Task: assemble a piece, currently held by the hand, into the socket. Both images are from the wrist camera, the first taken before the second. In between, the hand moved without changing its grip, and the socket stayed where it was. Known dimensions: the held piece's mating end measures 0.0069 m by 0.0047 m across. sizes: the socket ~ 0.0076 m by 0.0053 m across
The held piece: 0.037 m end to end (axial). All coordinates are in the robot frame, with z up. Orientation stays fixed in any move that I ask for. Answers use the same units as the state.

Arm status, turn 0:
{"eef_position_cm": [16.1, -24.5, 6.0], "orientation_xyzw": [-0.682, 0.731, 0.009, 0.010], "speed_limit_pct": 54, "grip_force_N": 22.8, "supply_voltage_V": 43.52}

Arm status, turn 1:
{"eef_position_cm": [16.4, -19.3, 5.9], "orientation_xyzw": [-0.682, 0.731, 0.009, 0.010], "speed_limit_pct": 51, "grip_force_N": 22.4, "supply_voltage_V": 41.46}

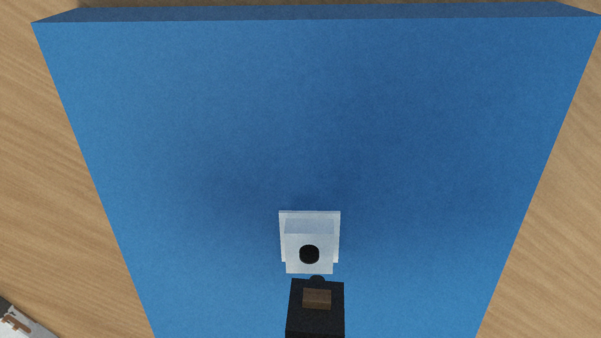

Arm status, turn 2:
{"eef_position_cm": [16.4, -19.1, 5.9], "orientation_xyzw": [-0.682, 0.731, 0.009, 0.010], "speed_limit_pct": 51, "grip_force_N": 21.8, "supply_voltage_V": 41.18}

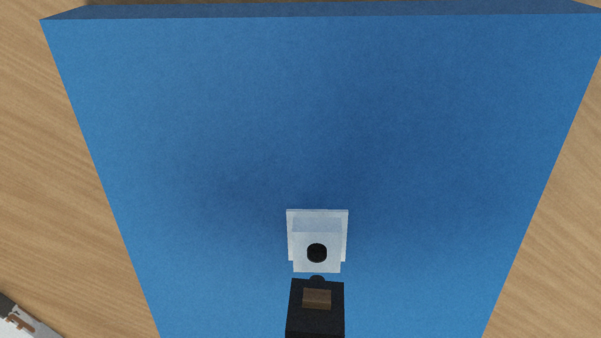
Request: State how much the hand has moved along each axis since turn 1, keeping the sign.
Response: [0.0, 0.2, 0.0]
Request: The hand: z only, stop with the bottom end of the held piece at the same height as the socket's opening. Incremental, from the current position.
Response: [0.0, 0.0, -0.6]
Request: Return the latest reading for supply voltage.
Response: 41.18 V
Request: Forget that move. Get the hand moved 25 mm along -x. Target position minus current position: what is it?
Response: [-2.5, 0.0, 0.0]
